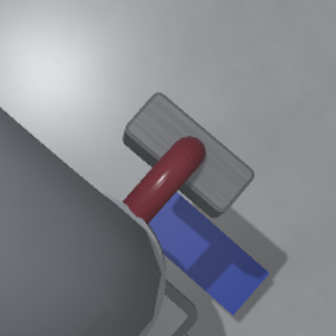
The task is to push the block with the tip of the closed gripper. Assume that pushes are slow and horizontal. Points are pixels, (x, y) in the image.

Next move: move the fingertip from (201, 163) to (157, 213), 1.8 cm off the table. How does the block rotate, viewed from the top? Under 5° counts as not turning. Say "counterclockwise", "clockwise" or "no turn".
counterclockwise
